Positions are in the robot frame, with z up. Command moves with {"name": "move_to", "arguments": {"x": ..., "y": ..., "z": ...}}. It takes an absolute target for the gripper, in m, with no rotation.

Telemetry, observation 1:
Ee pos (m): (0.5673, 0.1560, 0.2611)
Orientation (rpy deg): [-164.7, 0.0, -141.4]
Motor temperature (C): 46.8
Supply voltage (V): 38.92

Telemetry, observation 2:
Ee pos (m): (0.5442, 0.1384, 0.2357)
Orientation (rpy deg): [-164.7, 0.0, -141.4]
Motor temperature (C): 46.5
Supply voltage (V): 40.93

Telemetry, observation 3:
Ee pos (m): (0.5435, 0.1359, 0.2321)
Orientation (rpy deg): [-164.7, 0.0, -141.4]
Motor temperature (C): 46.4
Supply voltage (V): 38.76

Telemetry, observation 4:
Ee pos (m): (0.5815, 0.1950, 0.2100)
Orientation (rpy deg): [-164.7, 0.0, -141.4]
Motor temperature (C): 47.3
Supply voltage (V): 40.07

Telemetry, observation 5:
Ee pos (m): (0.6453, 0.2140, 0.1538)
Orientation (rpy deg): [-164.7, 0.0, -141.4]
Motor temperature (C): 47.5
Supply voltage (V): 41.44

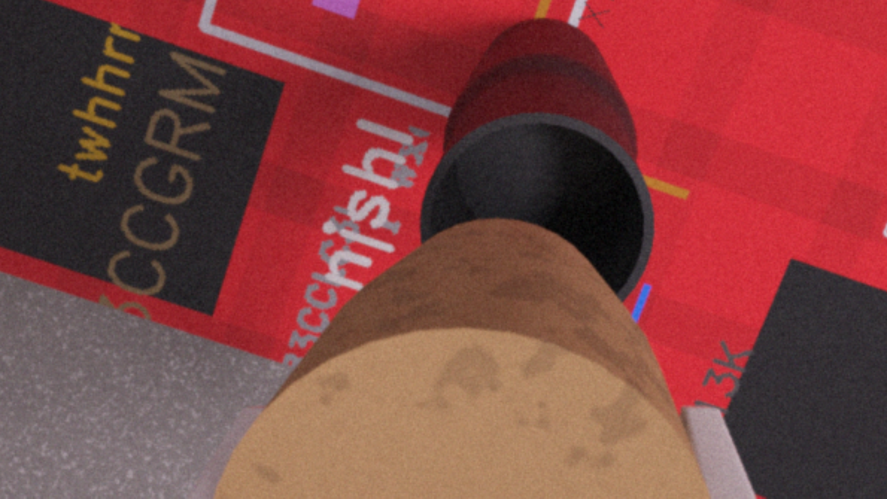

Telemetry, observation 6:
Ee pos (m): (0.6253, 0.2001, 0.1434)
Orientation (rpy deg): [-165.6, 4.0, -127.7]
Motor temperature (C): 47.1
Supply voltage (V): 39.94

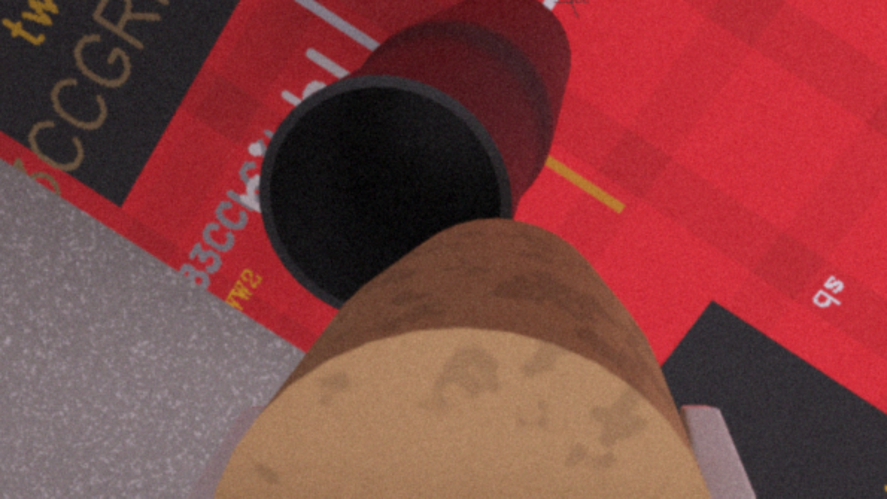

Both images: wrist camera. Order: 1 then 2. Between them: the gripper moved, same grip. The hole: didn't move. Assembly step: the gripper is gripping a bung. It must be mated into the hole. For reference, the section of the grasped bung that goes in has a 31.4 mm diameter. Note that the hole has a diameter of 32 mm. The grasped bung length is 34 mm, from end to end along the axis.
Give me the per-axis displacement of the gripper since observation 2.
(0.0811, 0.0617, -0.0923)
